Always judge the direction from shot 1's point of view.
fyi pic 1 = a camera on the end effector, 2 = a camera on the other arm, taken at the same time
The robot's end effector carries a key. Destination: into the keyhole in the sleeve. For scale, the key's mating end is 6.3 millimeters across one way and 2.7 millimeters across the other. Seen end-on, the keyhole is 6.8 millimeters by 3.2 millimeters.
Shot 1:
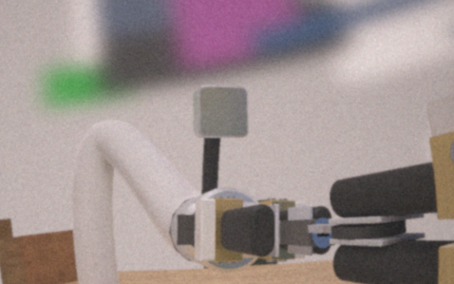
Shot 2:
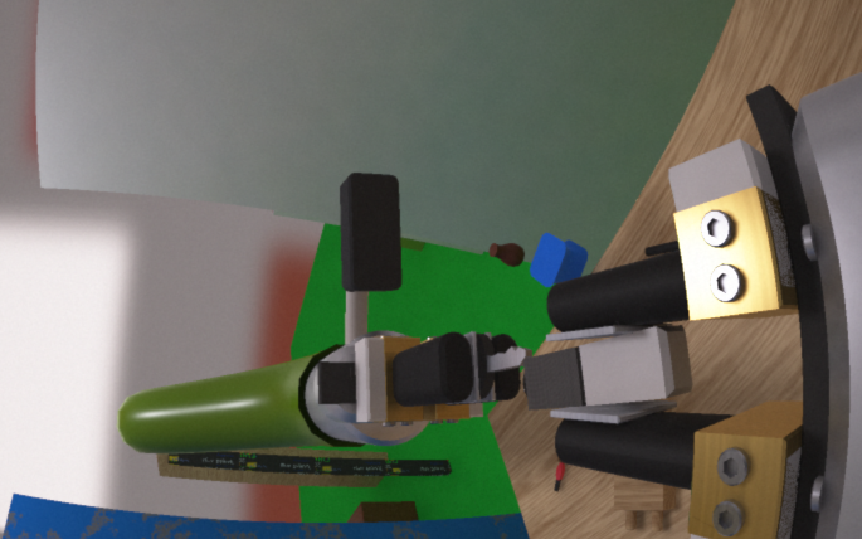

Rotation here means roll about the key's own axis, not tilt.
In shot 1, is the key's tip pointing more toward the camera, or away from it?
Away

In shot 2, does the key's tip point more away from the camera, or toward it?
Toward
